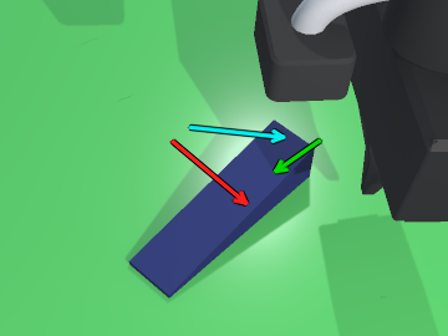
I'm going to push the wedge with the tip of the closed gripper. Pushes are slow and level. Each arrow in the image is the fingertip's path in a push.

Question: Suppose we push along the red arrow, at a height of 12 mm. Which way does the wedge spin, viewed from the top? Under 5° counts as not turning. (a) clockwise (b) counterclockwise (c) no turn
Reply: b
